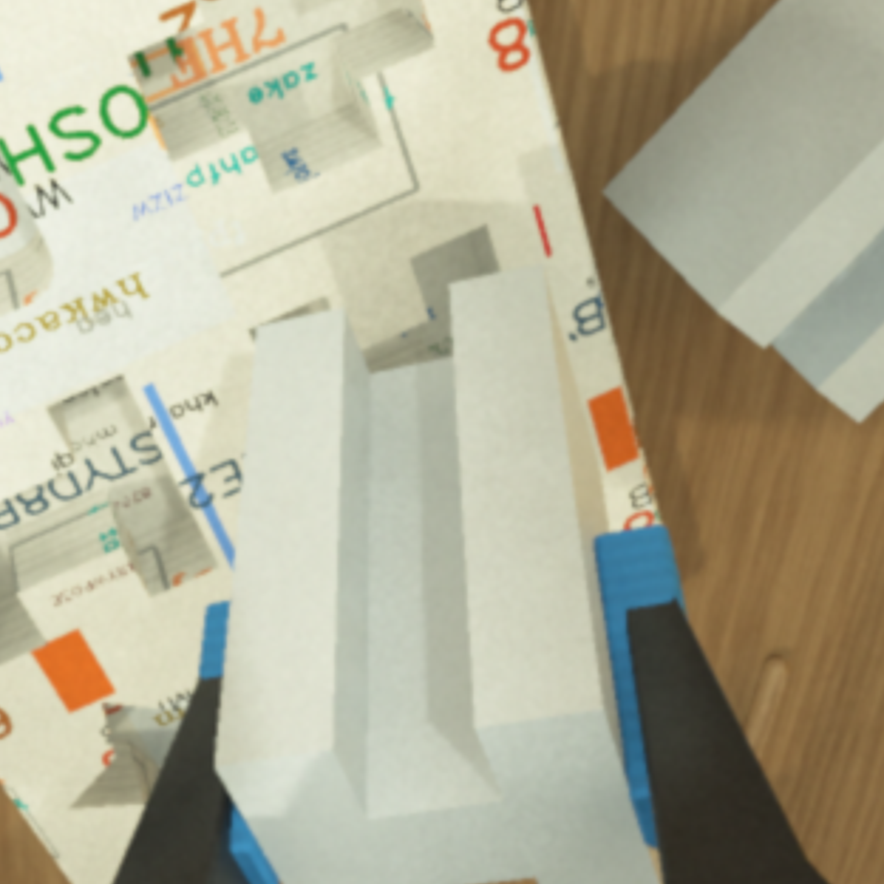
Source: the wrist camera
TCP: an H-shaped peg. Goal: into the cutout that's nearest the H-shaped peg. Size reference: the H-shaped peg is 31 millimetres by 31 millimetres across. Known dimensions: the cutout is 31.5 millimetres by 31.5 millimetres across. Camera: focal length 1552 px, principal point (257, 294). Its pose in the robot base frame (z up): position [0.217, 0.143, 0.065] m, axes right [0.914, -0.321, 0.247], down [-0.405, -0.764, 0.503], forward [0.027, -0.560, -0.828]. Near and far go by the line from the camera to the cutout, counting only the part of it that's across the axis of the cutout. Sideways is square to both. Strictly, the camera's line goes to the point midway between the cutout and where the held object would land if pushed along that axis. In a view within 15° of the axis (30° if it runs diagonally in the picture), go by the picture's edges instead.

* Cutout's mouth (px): (402, 372)
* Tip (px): (433, 400)
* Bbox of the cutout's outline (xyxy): [256, 227, 538, 507]
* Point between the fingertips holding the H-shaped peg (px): (436, 590)
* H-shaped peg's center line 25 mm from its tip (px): (441, 572)
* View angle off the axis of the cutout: 39°
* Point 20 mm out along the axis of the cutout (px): (459, 467)
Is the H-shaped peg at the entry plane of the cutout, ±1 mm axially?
No
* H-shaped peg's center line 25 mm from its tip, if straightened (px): (521, 544)
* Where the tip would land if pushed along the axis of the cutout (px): (375, 305)
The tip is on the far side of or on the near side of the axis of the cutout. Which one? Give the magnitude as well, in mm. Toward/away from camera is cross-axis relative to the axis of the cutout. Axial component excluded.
11.2 mm to the near side
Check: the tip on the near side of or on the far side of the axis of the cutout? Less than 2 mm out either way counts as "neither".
Near side
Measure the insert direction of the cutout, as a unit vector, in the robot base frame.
[0.00, 0.00, -1.00]
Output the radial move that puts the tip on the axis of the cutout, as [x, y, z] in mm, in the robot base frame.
[0.3, -11.3, 0.0]
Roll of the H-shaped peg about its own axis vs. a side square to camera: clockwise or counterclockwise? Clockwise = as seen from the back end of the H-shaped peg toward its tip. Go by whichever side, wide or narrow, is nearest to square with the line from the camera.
Counterclockwise
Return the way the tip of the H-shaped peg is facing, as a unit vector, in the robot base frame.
[0.33, 0.02, -0.94]
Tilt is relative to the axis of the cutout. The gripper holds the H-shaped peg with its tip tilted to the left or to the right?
The tip is tilted to the right.
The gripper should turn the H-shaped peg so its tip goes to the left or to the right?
So the tip goes to the left.
